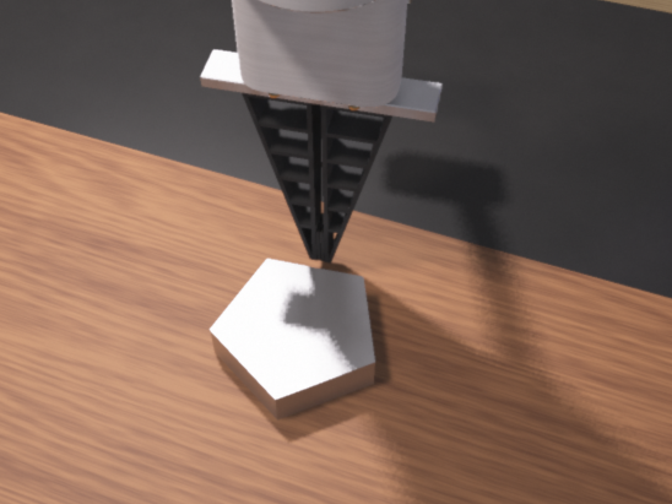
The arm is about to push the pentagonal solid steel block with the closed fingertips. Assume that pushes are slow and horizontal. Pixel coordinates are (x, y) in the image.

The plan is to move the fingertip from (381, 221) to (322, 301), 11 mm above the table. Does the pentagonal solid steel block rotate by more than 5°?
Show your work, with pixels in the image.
In the image, it goes mostly down.
The center of mass is at (298, 334).
The push's line passes through the center of mass.
Pushing down, through the center of mass, slides it with almost no turn.
Answer: No.
